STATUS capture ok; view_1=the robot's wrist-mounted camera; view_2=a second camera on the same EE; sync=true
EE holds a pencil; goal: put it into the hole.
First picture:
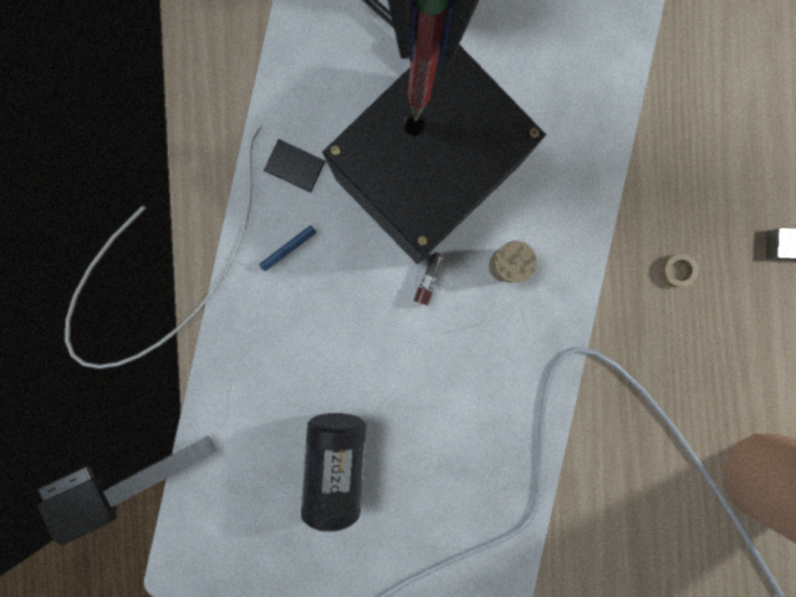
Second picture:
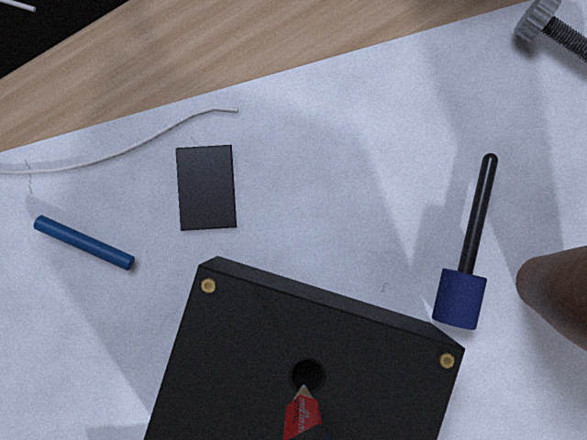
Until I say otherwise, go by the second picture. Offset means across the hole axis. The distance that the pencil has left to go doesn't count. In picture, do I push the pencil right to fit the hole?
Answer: Yes
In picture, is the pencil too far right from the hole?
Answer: No
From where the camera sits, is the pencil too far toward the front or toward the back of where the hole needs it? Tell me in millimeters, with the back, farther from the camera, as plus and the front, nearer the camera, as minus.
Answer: +0.8 mm
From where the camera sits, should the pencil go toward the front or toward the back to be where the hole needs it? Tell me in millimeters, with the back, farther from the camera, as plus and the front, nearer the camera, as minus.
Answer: -0.8 mm
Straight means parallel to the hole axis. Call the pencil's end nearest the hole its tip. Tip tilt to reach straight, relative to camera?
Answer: 2° away from the camera.
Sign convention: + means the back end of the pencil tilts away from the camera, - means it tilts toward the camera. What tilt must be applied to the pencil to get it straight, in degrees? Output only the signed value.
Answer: -2
